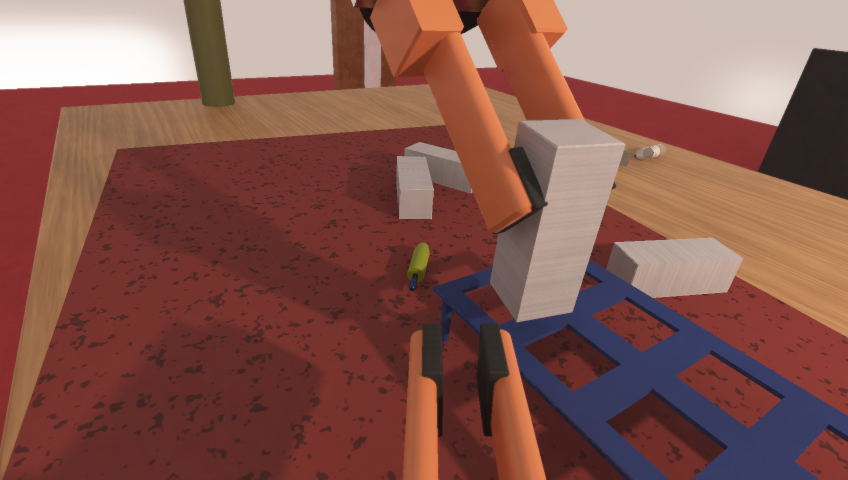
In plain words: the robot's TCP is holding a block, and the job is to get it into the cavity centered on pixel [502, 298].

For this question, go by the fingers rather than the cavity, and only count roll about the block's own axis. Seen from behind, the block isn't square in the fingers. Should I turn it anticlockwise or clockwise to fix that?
anticlockwise
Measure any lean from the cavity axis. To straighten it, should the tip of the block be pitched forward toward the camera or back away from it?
The tip should be pitched forward toward the camera.
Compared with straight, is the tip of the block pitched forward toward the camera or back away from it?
The tip is pitched back away from the camera.
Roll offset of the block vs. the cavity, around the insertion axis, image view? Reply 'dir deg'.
cw 15
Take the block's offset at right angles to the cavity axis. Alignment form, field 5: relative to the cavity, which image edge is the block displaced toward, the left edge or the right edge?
Right edge
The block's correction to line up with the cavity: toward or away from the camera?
Away
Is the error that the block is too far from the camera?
No
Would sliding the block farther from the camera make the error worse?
No
